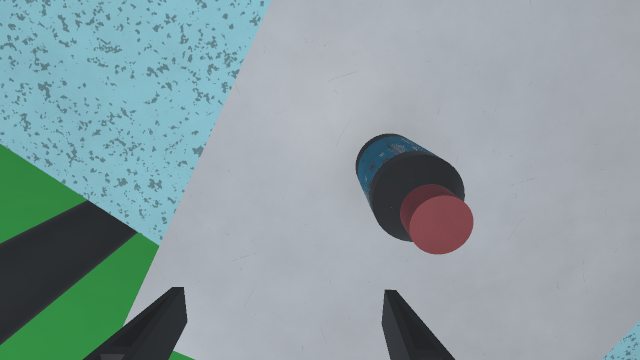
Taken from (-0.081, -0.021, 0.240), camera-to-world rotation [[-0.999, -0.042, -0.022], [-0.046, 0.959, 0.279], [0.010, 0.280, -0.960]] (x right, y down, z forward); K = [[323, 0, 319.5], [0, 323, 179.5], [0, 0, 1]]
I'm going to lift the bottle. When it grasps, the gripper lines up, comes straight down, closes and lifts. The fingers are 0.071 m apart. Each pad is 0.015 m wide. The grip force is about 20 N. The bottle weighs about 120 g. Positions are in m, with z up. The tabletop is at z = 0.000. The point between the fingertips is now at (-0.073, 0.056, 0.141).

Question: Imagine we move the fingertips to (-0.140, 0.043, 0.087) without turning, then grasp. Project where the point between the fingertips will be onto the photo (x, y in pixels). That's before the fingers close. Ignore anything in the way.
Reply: (424, 221)

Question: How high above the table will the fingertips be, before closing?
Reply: 0.087 m

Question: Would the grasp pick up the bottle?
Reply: Yes.

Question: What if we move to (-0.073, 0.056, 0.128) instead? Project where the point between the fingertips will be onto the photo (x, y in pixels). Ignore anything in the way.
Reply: (287, 285)
